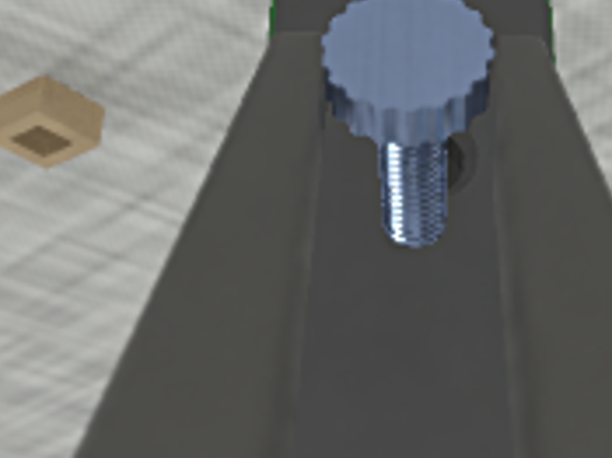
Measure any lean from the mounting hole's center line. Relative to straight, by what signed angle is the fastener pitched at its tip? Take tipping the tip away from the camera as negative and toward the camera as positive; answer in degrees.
+12°
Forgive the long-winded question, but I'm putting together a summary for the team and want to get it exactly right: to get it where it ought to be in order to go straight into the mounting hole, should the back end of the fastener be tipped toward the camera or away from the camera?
Toward
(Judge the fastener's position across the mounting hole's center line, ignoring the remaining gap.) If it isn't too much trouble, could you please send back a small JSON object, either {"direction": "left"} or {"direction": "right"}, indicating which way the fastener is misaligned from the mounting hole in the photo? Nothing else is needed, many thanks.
{"direction": "left"}
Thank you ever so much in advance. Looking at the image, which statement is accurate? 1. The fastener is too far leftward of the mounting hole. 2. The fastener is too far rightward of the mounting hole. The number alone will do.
1
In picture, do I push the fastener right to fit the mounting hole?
Yes
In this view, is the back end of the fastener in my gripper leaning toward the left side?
Yes
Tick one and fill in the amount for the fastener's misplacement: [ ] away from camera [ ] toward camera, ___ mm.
Toward camera, 11.0 mm
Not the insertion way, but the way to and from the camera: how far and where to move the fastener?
11.0 mm farther from the camera
